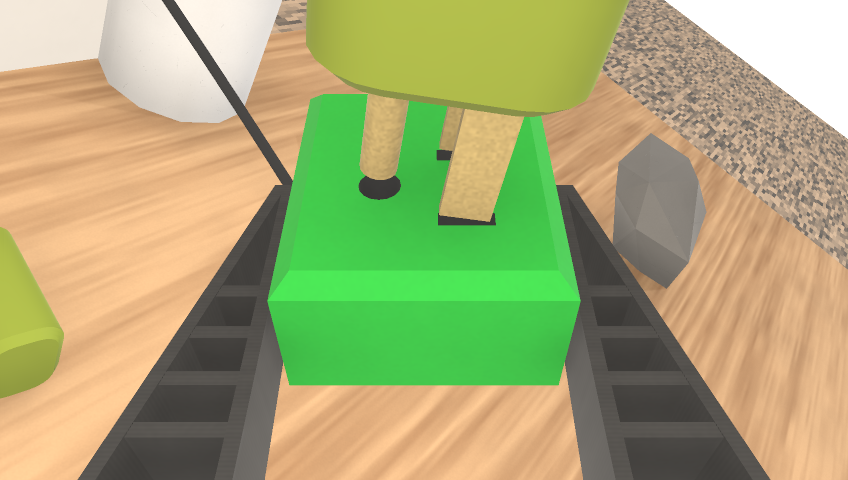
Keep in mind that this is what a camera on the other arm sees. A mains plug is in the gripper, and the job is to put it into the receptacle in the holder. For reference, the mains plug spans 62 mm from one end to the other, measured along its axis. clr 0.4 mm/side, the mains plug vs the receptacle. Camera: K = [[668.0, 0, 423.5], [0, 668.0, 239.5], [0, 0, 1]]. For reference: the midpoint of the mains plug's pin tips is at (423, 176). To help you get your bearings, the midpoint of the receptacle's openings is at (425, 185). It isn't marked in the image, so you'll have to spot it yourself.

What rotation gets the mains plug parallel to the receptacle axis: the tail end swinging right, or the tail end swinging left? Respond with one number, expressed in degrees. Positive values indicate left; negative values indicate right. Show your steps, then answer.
Tip at (423, 176)
20 mm back along its center line: (453, 36)
If it were straight, that would be at (423, 32)
The difference has a component of 29.8 px right
At about 9.36 px/mm, that's 29.8 / 9.36 = 3.2 mm
Its tail end leans asin(3.2 / 20) = 9° that way, so its tip points left
Answer: +9
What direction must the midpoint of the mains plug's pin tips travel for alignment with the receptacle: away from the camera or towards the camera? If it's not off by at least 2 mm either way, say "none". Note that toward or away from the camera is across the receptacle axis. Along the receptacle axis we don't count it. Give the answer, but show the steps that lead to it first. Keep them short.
Tip at (423, 176), receptacle at (425, 185)
Gap along the axis ≈ 1.5 mm
Pushed straight in, it lands at (423, 185)
Its miss has a component of 0.0 px towards the camera
Scale that way ≈ 5.04 px/mm
Offset = 0.0 / 5.04 = 0.0 mm
Answer: none
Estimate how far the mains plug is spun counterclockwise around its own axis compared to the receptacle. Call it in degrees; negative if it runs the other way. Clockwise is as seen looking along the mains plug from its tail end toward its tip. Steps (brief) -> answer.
Across its tip, its midline runs from (359, 167) to (485, 185)
Matched to the receptacle, that would run from (359, 168) to (485, 184)
So it's rolled about 1° clockwise
Answer: -1
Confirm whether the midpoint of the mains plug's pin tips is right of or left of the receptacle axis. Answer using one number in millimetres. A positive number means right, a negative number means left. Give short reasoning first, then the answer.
Tip at (423, 176), receptacle at (425, 185)
Gap along the axis ≈ 1.5 mm
Pushed straight in, it lands at (423, 185)
Its miss has a component of 1.5 px left
Scale that way ≈ 7.7 px/mm
Offset = 1.5 / 7.7 = 0.2 mm
Answer: -0.2
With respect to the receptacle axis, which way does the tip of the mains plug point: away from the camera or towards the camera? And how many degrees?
away, 1 degree
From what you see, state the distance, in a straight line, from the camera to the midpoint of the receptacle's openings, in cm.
8.7 cm
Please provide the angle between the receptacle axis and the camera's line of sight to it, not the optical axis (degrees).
49 degrees
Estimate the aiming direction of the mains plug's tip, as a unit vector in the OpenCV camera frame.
[-0.16, 0.68, 0.72]
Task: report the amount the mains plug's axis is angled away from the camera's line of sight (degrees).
50 degrees
